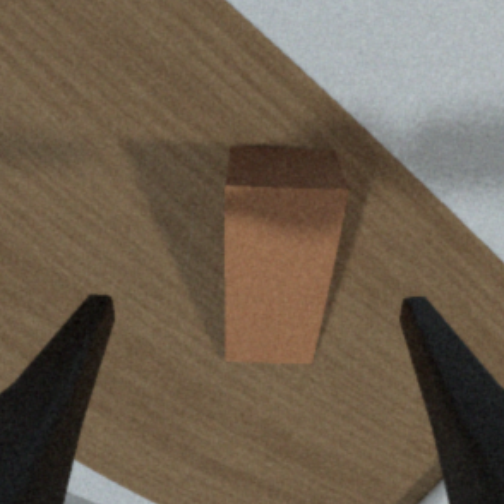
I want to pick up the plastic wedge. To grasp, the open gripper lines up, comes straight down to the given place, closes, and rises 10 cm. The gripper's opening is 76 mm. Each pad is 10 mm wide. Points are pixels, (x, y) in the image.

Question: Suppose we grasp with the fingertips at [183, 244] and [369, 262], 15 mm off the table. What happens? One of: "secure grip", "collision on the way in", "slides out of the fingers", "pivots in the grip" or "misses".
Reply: secure grip
